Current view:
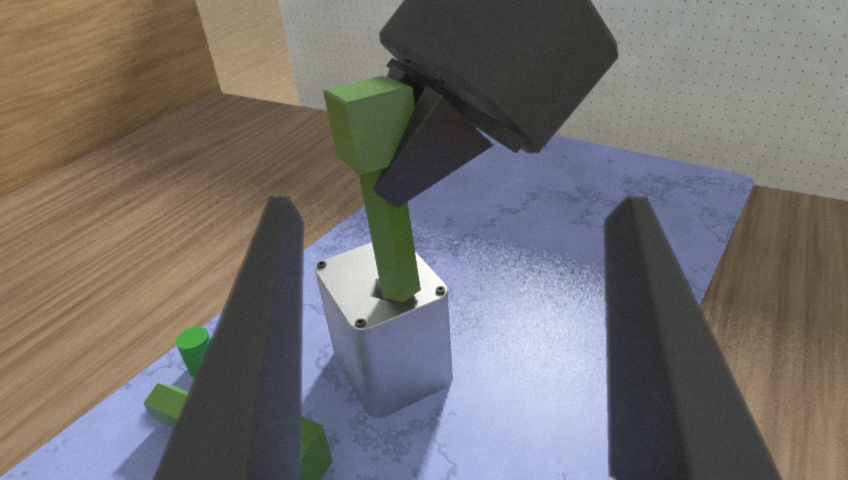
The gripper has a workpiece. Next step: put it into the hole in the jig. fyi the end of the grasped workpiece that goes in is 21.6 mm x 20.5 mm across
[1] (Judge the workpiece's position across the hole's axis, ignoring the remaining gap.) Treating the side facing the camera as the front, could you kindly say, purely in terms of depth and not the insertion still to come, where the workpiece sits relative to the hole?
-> In front of it

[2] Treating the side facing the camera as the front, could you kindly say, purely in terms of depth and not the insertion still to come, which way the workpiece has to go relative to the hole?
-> Toward the back

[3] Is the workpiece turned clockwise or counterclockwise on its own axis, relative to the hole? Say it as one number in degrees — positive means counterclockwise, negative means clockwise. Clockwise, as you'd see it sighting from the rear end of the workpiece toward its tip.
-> -1

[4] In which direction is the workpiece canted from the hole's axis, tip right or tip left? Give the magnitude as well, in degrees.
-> Right, 2°

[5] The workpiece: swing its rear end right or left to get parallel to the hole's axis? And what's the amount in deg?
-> Right, 2°

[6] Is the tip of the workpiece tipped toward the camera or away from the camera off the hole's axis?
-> Toward

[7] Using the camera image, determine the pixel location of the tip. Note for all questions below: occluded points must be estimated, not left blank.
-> x=401, y=290

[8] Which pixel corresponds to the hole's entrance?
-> x=390, y=288

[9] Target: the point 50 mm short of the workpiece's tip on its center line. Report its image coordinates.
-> x=387, y=210

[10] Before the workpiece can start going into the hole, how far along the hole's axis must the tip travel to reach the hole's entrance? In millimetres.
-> 3.1 mm

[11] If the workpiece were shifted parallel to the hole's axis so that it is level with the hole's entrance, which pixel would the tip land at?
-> x=401, y=294
